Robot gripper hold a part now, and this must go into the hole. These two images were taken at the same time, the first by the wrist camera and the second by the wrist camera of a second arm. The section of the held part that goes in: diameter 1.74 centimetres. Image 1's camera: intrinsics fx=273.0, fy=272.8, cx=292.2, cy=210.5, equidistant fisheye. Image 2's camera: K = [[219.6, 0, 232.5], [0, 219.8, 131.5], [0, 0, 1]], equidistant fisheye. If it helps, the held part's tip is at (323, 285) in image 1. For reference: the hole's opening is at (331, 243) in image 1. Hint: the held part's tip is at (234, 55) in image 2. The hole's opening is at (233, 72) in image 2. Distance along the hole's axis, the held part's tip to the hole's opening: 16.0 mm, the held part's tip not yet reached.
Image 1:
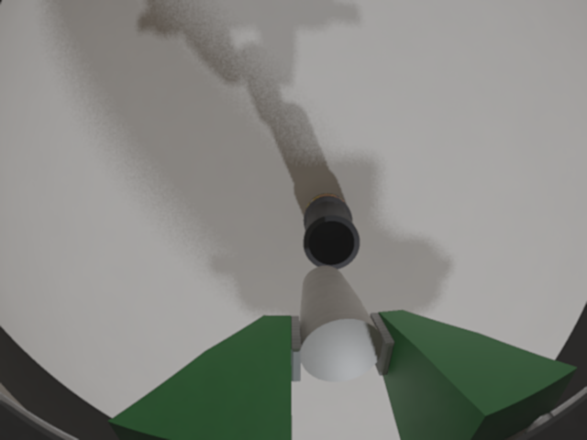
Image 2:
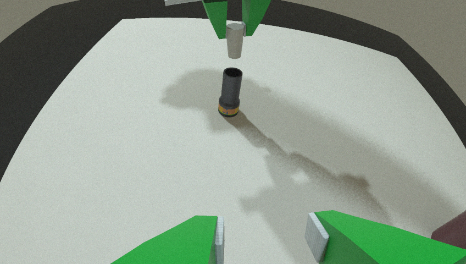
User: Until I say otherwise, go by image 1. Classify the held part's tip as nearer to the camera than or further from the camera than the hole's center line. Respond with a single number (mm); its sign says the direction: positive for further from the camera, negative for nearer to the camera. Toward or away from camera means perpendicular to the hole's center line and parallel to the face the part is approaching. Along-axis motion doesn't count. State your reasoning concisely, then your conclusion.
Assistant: Image 1: leading end at (323, 285), hole at (331, 243)
Image 2: leading end at (234, 55), hole at (233, 72)
Let g be the gap along the axis, d the offset away from image 1's camera, and s the offset to the right in image 1
s ≈ -4.1 mm
In image 1 it looks 13.7 mm out along the axis: 0.29 g + 0.96 d + 0.06 s = 13.7
In image 2 it looks 19.2 mm out along the axis: 0.84 g + 0.48 d - 0.24 s = 19.2
Solving: g = 16.2 mm, d = 9.6 mm
Final answer: 9.6
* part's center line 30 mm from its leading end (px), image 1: (338, 337)
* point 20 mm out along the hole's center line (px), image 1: (334, 261)
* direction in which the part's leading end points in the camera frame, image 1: [-0.01, -0.16, 0.99]
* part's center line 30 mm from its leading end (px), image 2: (234, 31)
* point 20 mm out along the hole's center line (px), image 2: (235, 57)
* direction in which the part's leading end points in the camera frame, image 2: [-0.01, 0.64, 0.77]
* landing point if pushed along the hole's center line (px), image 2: (233, 67)
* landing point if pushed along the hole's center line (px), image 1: (323, 268)

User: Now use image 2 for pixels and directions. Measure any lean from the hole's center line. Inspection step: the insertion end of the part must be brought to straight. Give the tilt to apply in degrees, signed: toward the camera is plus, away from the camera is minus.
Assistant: 2°

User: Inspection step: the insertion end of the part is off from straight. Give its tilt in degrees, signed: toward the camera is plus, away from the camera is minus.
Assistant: -2°
